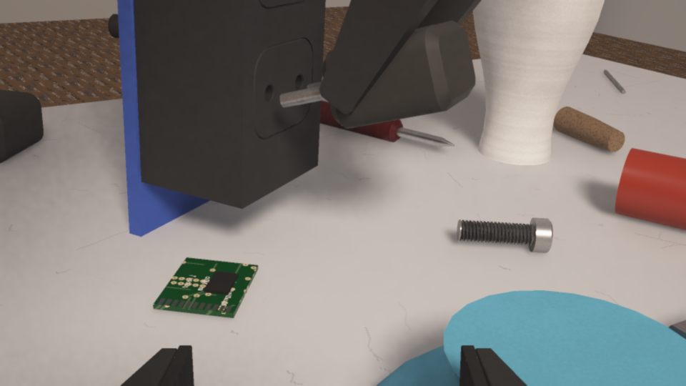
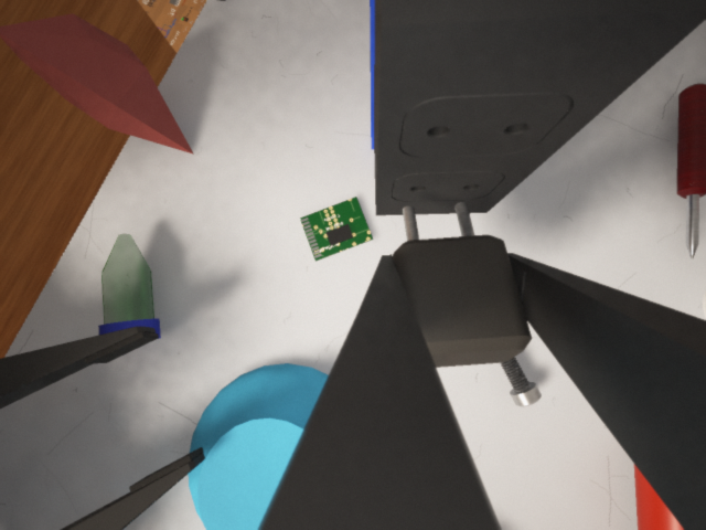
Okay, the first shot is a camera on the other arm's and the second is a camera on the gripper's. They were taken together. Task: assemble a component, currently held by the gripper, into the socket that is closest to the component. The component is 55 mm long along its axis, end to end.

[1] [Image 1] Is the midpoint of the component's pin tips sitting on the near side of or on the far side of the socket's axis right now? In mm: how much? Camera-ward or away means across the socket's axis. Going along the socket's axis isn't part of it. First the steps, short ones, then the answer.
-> Image 1: tip at [295, 95], socket at [284, 87]
Image 2: tip at [434, 206], socket at [444, 188]
Let g be the gap along the axis, d the offset away from image 1's camera, and s the offset downward in image 1
s ≈ 2.0 mm
In image 1 it looks 3.9 mm out along the axis: 0.87 g + 0.49 d = 3.9
In image 2 it looks -3.8 mm across the axis (right is positive): 0.88 d - 0.48 s = -3.8
Solving: g = 6.3 mm, d = -3.2 mm
Answer: near side, 3.2 mm

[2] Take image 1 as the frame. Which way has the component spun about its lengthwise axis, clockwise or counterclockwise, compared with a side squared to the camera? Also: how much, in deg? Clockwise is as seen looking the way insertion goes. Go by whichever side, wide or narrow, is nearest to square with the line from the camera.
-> counterclockwise, 4°

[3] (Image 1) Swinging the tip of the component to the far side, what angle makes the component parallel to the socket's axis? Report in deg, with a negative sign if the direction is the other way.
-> -2
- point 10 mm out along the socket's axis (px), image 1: [311, 92]
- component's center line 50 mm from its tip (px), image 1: [441, 65]
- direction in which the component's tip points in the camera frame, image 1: [-0.89, 0.12, 0.44]
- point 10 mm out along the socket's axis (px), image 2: [445, 215]
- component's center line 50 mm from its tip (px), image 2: [461, 342]
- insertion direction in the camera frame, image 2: [-0.01, -0.99, 0.13]
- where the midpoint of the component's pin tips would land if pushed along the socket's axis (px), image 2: [433, 189]
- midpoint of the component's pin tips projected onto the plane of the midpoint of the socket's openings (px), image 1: [279, 92]

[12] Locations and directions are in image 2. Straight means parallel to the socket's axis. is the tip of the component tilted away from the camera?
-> yes
